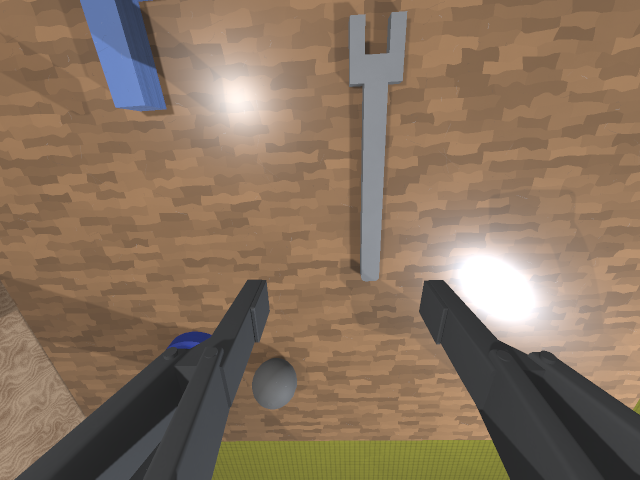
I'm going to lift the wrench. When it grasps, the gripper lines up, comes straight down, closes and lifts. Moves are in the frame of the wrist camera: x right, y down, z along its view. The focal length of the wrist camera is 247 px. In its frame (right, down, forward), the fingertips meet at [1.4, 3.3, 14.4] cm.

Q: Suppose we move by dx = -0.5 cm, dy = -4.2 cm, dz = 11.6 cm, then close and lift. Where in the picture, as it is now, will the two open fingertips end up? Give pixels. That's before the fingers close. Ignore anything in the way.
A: [286, 230] and [370, 230]

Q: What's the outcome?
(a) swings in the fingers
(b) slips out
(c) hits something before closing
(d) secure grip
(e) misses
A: c
